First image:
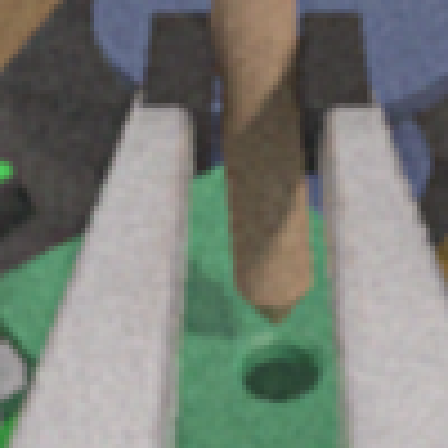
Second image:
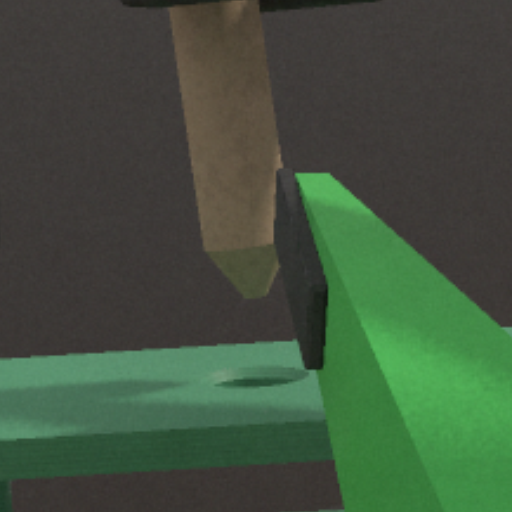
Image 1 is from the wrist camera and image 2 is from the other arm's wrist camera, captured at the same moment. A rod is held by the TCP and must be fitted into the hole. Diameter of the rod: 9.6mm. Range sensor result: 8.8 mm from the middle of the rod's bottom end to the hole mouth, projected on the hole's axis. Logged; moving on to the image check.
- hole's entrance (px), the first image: (278,365)
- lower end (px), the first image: (275,317)
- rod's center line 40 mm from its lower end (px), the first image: (254,29)
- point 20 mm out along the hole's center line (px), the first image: (272,242)
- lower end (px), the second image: (255,296)
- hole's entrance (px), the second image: (254,376)
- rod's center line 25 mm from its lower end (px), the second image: (222,65)
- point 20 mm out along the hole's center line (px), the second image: (243,192)
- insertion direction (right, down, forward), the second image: [0.07, 0.99, 0.10]
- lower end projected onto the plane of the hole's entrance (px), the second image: (260,377)
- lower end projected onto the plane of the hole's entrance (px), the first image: (278,370)
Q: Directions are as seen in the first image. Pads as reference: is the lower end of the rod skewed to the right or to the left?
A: right
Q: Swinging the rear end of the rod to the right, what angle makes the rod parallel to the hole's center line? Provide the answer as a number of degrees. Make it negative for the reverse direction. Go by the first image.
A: 1
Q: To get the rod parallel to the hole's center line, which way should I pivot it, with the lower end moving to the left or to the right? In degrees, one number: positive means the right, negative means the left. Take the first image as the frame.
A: -1
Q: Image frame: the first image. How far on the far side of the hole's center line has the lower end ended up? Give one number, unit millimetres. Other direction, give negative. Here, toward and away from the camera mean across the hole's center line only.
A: -1
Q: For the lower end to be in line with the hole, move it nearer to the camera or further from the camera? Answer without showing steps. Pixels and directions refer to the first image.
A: further
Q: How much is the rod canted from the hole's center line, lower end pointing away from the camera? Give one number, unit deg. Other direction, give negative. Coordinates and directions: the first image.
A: -5
